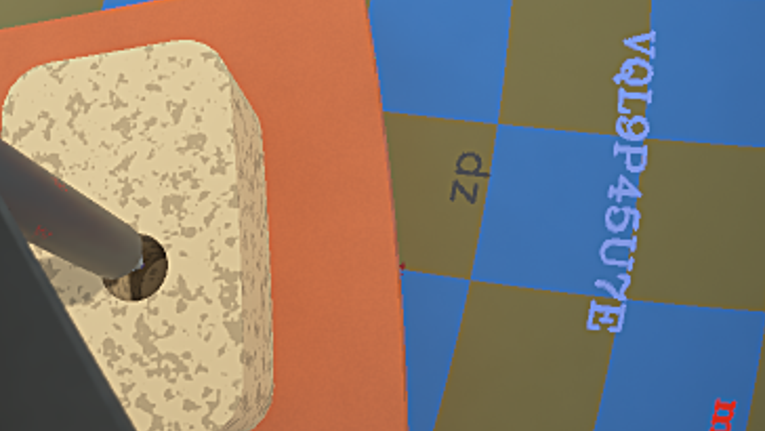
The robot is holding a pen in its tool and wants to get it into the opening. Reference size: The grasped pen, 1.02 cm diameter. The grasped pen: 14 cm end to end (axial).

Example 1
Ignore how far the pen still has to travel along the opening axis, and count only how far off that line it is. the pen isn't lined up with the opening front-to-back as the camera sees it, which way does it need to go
back, away from the camera
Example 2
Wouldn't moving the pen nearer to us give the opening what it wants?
No
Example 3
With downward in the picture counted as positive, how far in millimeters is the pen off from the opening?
-0.9 mm
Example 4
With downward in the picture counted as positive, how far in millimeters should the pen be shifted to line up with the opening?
+0.9 mm
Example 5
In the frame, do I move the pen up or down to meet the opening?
down
